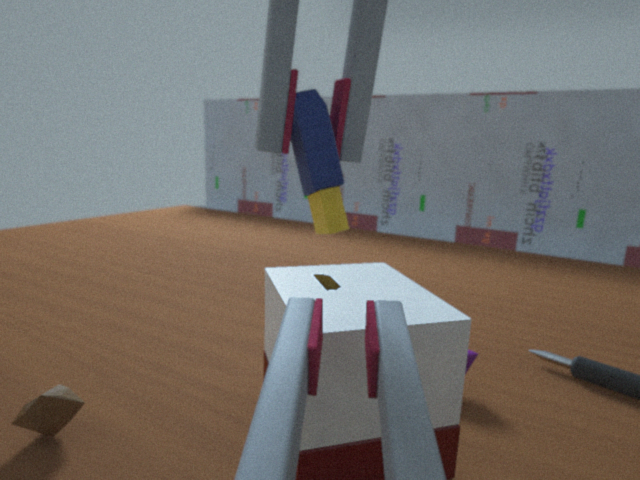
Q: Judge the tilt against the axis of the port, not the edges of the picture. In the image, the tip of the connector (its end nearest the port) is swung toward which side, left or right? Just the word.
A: right
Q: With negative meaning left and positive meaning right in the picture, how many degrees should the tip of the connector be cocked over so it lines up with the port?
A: -15°
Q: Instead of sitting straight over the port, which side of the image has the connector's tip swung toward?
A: Right
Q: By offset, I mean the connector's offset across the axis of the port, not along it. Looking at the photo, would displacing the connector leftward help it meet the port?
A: Yes
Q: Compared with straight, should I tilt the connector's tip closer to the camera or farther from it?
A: Farther from the camera.
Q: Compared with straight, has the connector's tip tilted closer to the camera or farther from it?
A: Closer to the camera.
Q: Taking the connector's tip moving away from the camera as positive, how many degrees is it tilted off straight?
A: -8°
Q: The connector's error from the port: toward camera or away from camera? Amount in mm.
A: Toward camera, 36.3 mm.
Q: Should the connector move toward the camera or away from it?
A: away
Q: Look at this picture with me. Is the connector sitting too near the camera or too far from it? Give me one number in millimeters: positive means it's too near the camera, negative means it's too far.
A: +36.3 mm
